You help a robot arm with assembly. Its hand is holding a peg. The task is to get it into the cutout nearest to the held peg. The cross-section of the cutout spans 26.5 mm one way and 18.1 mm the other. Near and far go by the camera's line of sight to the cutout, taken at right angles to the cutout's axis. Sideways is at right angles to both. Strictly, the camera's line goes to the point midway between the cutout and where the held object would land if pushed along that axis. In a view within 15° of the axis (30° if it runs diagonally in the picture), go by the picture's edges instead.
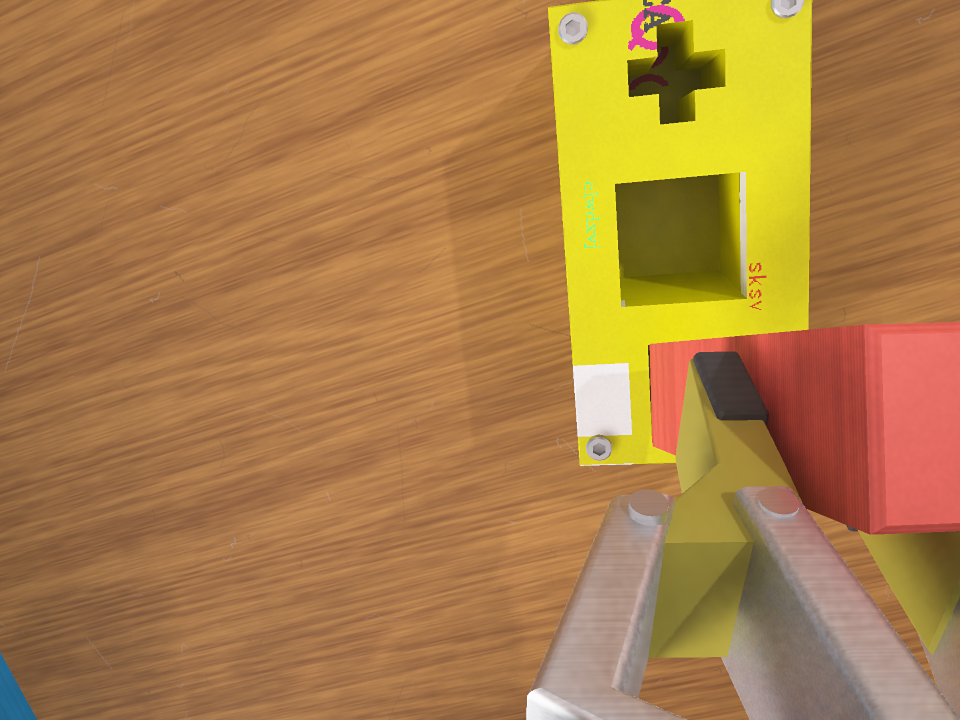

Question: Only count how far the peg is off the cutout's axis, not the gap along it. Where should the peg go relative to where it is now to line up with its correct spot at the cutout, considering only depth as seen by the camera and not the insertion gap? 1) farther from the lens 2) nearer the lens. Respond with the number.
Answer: 1
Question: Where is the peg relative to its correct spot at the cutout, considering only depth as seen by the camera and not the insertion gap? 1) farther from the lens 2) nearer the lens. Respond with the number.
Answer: 2
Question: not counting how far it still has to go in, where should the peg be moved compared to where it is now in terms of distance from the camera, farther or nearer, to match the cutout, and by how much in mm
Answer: farther, 7 mm
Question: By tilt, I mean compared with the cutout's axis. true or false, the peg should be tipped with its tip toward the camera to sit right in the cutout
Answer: true
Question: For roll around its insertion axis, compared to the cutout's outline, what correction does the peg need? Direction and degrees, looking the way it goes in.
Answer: Counterclockwise 3°
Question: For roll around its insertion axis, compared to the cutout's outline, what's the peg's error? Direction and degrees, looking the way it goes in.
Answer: Clockwise 3°
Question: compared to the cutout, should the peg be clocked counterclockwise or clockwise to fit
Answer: counterclockwise
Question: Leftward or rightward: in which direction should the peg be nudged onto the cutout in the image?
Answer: Rightward
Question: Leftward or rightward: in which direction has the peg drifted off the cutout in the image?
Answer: Leftward
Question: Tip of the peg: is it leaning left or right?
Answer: Left.
